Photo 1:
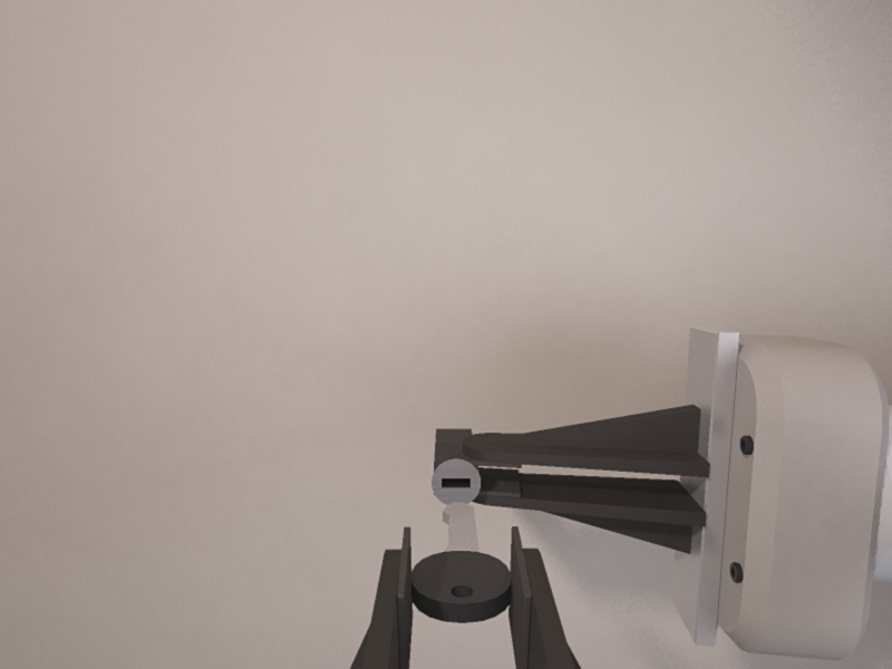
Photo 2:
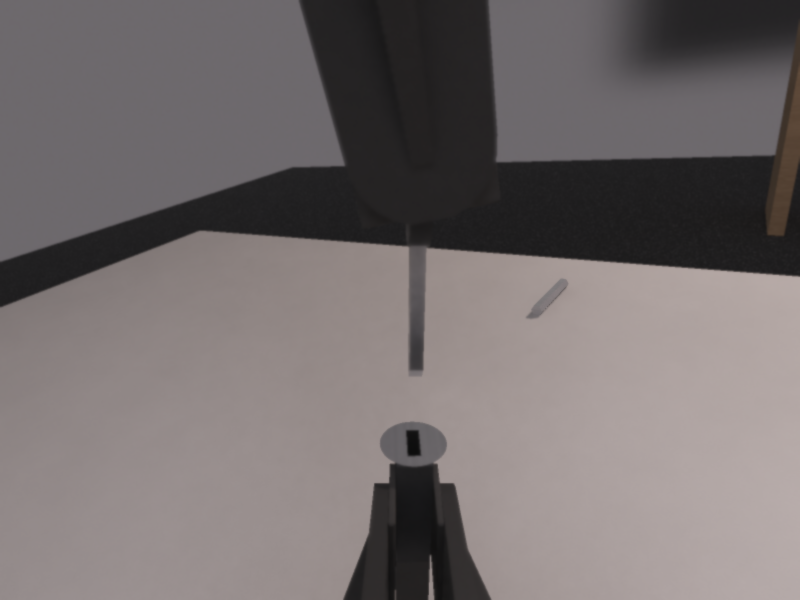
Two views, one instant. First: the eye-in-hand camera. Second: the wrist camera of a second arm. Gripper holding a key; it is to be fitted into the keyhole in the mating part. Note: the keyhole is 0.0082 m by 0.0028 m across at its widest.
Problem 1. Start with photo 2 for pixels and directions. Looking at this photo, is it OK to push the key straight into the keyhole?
Yes. It's lined up and straight, so slide it straight in.
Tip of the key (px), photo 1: x=457, y=506
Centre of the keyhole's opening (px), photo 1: x=456, y=482
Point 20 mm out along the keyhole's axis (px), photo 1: x=457, y=512
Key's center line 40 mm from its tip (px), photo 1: x=461, y=597
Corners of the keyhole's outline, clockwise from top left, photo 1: x=441, y=478, x=470, y=478, x=470, y=487, x=441, y=487
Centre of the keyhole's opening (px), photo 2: x=413, y=442
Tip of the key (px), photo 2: x=414, y=373
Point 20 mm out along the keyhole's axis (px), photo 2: x=414, y=359
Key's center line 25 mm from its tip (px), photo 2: x=417, y=249
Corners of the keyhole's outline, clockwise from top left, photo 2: x=405, y=430, x=418, y=430, x=421, y=456, x=407, y=456
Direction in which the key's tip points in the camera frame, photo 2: [0.00, 0.92, 0.40]
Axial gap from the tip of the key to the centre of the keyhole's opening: 16.9 mm
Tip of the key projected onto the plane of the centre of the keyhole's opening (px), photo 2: x=413, y=442
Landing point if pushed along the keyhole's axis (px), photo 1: x=456, y=482
